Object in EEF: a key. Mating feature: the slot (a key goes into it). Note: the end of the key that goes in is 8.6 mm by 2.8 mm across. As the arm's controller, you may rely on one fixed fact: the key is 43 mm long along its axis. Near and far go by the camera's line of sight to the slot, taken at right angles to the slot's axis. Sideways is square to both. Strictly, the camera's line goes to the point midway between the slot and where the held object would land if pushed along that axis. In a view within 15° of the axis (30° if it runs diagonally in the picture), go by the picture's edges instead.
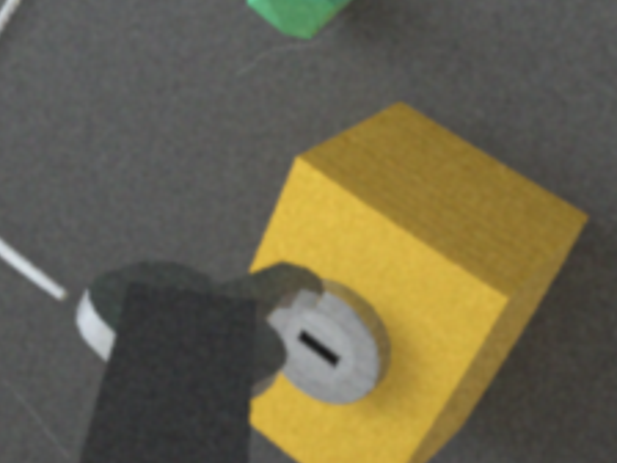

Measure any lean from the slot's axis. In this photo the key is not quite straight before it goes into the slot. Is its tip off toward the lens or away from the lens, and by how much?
Away from the lens, 12°

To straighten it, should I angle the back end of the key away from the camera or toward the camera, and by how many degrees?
Away from the camera, 12 degrees

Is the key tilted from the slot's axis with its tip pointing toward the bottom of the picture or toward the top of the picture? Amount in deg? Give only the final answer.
4 degrees down

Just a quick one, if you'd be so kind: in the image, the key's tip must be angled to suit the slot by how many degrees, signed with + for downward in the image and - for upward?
-4°

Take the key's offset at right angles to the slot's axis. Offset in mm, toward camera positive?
27.5 mm
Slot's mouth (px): (318, 348)
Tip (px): (310, 279)
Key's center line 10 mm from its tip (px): (274, 295)
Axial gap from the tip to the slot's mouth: 19.5 mm
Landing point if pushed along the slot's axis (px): (381, 231)
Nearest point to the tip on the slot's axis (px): (248, 398)
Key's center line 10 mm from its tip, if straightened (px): (268, 306)
